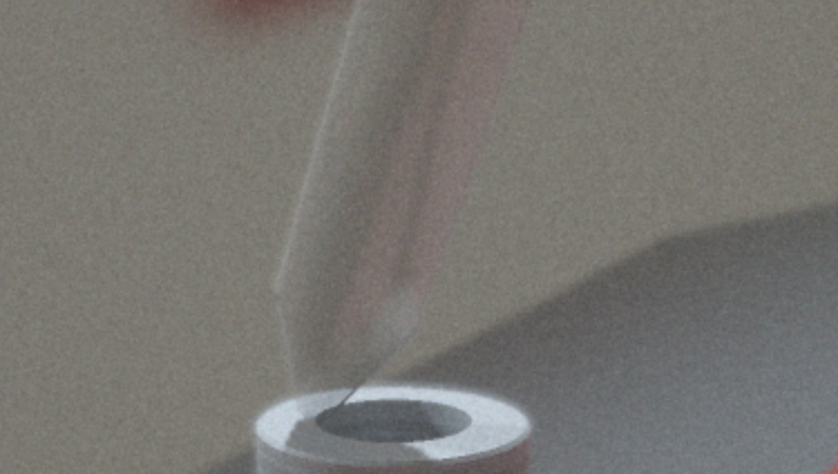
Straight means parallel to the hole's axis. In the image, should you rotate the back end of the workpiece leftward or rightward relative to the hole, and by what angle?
Leftward, 16°
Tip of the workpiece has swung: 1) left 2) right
1
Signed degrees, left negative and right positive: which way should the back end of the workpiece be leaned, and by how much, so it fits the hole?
-16°
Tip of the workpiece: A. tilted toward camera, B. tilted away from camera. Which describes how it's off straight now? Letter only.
B
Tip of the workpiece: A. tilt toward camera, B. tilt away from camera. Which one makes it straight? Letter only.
A
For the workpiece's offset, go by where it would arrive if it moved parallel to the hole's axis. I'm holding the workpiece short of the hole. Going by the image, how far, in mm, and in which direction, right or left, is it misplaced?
7.5 mm, left
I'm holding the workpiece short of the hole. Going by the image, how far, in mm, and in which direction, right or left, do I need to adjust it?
7.5 mm, right
